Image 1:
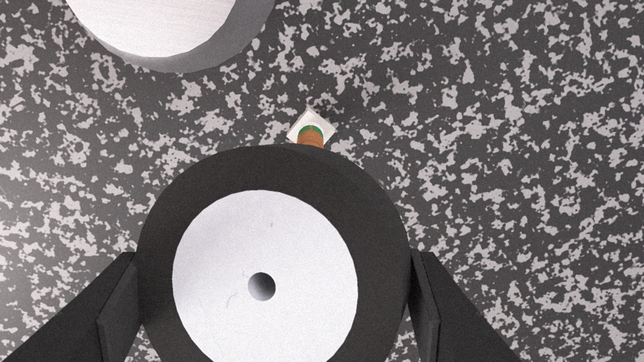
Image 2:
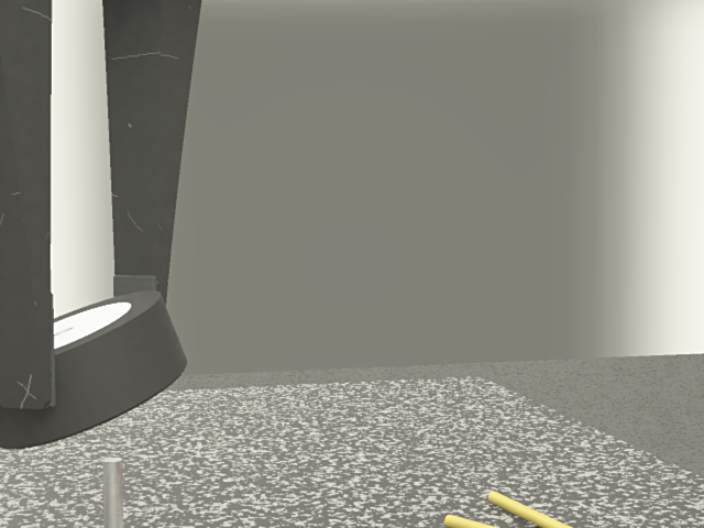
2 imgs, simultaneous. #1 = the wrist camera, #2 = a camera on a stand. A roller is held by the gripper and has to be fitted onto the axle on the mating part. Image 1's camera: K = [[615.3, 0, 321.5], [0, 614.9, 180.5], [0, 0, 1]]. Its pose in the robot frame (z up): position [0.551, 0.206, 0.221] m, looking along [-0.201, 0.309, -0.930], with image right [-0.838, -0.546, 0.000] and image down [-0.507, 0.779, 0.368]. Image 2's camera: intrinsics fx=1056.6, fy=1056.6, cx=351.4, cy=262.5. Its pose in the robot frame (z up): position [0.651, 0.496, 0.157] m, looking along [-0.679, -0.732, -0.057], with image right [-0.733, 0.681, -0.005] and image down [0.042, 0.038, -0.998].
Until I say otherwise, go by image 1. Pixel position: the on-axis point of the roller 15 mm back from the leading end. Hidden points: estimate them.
(268, 281)
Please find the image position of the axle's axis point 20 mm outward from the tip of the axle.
(301, 292)
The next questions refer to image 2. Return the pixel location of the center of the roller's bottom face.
(92, 400)
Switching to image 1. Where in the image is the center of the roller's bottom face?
(290, 263)
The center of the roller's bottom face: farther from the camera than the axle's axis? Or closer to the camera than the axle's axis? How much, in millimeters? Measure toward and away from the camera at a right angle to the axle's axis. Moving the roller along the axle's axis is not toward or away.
Closer, 4 mm
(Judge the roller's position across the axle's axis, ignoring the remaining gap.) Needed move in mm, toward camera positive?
-4 mm
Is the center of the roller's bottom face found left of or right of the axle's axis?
Left
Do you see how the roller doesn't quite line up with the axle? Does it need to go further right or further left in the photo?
It needs to go further right.
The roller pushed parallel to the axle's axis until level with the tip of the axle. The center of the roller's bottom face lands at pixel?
(293, 231)
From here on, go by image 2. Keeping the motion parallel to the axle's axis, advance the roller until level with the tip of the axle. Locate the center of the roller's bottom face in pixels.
(93, 461)
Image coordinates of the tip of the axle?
(112, 459)
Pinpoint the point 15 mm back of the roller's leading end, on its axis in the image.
(69, 346)
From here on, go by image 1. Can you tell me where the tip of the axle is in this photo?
(304, 246)
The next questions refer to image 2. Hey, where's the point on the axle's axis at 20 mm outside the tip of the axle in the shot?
(110, 380)
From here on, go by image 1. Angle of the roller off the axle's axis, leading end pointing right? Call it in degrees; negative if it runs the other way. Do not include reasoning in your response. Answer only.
14
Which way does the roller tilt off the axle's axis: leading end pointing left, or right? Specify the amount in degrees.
Right, 14°
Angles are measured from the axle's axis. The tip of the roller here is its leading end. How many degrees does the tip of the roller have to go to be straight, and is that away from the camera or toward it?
15°, toward the camera
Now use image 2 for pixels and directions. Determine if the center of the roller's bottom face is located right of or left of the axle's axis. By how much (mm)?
Left, 4 mm
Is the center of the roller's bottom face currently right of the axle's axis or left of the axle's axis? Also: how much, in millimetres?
Left, 4 mm
